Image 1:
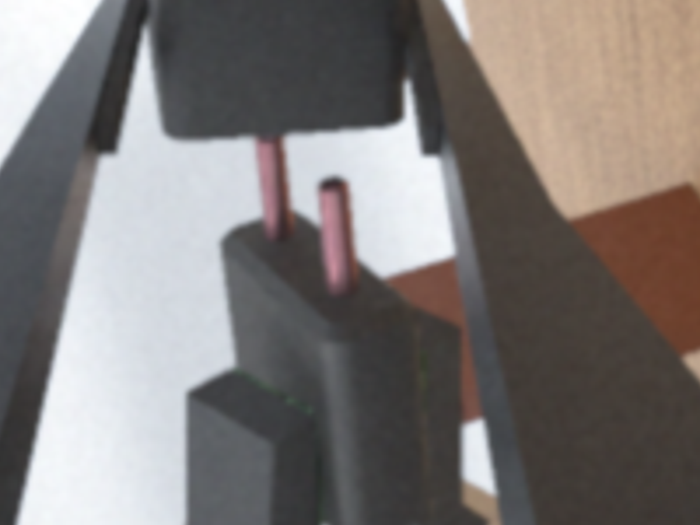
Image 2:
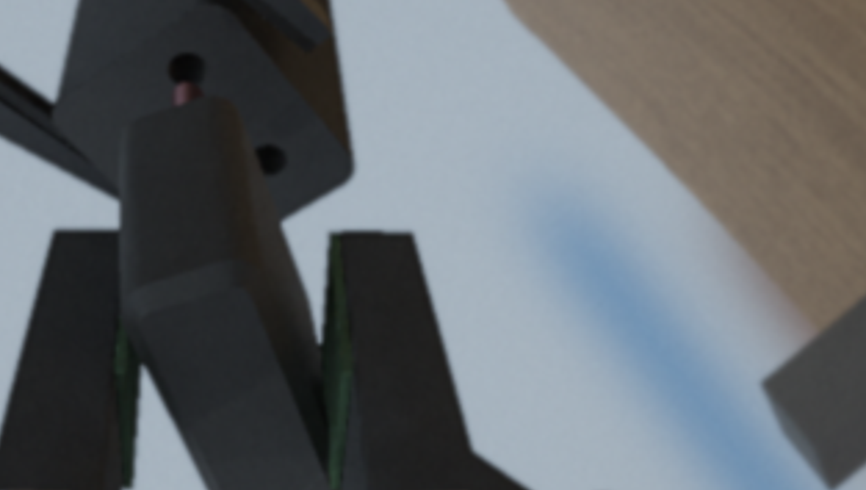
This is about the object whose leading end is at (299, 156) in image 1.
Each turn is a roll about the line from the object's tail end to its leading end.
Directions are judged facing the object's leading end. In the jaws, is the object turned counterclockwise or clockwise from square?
clockwise

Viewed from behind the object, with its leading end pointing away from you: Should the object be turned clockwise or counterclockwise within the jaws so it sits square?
clockwise

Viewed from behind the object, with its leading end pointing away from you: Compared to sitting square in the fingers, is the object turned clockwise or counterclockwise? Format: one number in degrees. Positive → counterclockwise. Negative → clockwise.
19

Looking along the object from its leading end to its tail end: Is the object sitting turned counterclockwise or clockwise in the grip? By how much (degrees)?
19° clockwise
